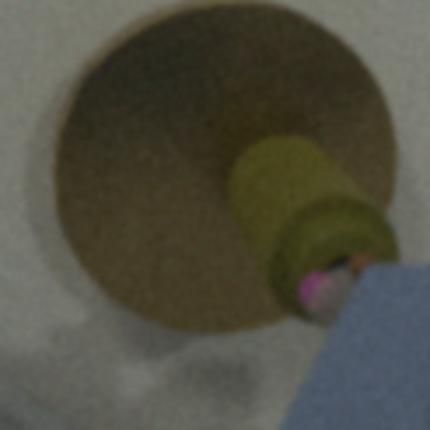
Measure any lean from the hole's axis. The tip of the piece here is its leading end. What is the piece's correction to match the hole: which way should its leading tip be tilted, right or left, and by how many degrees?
Right, 21.9 degrees

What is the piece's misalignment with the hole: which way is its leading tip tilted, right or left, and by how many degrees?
Left, 21.9 degrees

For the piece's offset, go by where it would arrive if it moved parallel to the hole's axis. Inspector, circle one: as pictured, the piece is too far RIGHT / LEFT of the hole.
Left
